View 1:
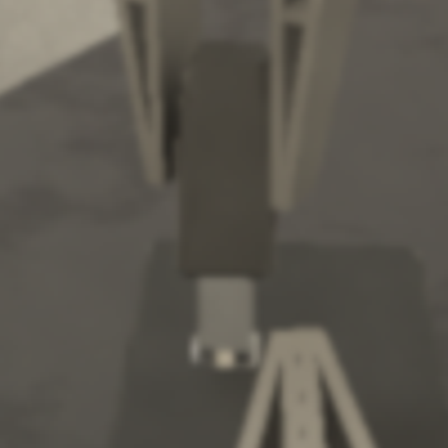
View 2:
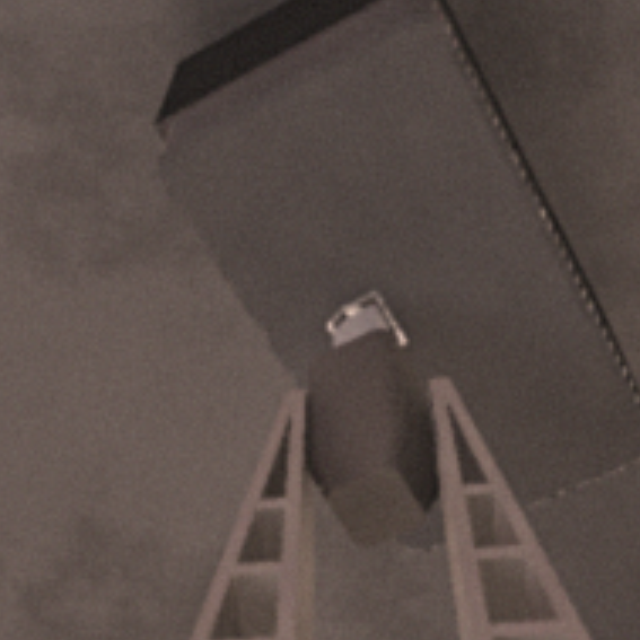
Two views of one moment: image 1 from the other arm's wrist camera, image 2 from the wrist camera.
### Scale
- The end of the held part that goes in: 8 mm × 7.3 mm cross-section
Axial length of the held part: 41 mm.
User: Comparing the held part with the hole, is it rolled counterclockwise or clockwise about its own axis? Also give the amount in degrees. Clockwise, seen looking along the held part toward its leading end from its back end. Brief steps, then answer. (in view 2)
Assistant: Across its leading end, its midline runs from (342, 345) to (387, 324)
Matched to the hole, that would run from (342, 345) to (387, 324)
So it's rolled about 0°
Final answer: 0°

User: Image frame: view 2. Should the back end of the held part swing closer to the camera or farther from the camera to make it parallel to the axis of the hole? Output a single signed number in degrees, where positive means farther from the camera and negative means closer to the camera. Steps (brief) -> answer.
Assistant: If it were straight, the held part would be seen about 29° from end-on
It's seen about 29° from end-on
Its back end leans 29 - 29 = 0°
Final answer: 0

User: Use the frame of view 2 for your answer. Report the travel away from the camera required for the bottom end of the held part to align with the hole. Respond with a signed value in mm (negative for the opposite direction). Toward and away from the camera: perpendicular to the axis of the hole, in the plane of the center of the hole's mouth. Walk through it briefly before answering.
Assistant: View 2: leading end at (364, 335), hole at (364, 329)
View 1: leading end at (225, 337), hole at (225, 349)
Let g be the gap along the axis, d the offset away from view 2's camera, and s the offset to the right in view 2
s ≈ 0.0 mm
In view 2 it looks 0.8 mm out along the axis: 0.48 g + 0.88 d = 0.8
In view 1 it looks 1.6 mm out along the axis: 0.88 g - 0.43 d - 0.21 s = 1.6
Solving: g = 1.8 mm, d = -0.1 mm
Final answer: 0.1
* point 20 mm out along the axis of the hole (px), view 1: (227, 216)
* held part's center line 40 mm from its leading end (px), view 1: (231, 58)
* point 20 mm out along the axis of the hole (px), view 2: (369, 403)
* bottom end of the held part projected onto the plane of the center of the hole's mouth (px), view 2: (364, 329)
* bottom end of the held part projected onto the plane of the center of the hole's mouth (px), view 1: (225, 349)
